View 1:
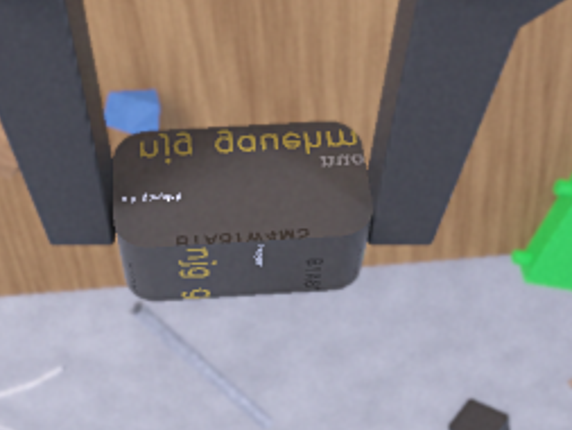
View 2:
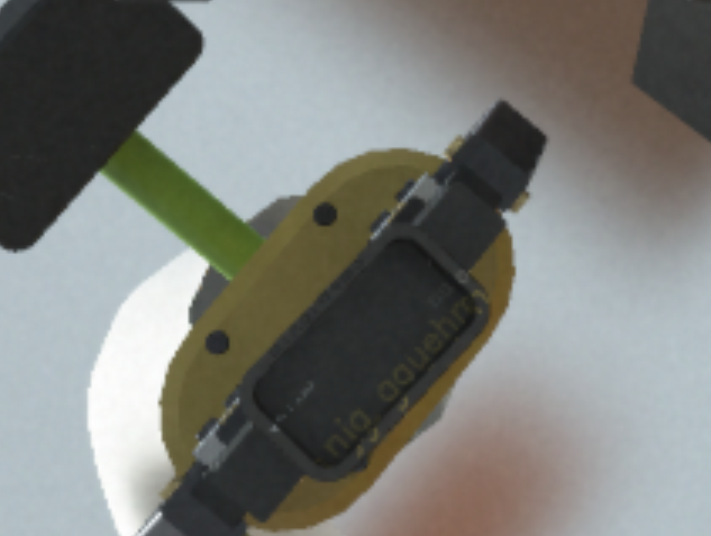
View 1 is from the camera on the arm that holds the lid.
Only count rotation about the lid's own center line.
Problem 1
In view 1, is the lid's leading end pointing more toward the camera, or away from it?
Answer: Away
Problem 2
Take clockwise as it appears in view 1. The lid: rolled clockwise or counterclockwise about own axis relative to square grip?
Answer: Counterclockwise
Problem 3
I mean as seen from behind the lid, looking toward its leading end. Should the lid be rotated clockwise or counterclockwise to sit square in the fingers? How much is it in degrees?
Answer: 4.1° clockwise
